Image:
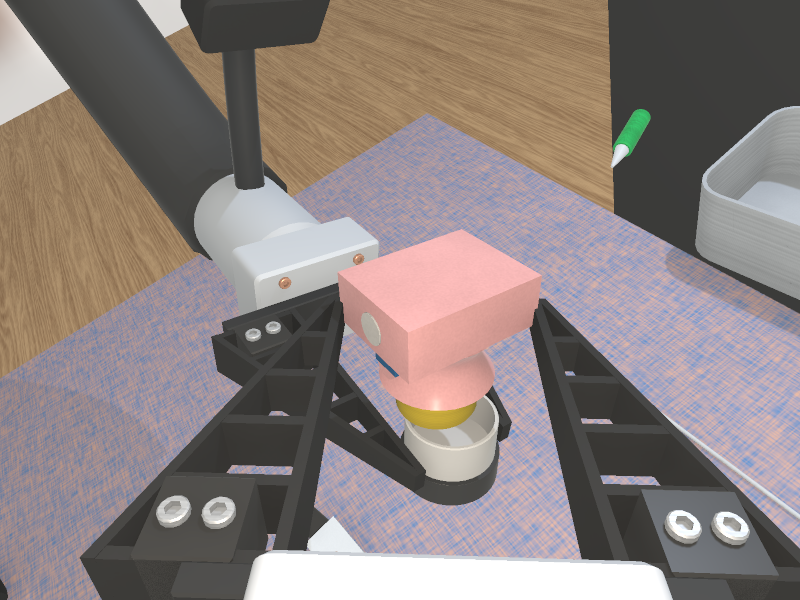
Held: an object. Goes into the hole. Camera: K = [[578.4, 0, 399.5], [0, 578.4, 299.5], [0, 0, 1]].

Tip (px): x=436, y=401
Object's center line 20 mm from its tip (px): x=437, y=352
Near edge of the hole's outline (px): x=450, y=446
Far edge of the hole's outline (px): x=452, y=385
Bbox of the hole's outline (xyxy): [408, 385, 494, 446]
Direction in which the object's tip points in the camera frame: [0.02, 0.83, 0.55]
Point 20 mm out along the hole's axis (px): x=454, y=365
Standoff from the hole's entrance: 3 mm
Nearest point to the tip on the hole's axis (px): x=451, y=406
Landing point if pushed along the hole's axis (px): x=435, y=408
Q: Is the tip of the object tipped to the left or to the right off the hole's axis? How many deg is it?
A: 1° right
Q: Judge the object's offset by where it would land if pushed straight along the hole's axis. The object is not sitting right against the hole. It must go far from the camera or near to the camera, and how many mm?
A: Near to the camera, by 2 mm.
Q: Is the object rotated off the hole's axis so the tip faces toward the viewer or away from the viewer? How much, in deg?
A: 1° away
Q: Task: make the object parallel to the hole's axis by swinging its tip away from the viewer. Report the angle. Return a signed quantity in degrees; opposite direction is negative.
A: -1
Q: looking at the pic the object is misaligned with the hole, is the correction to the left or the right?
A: to the right
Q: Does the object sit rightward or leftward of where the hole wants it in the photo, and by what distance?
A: Leftward, 5 mm
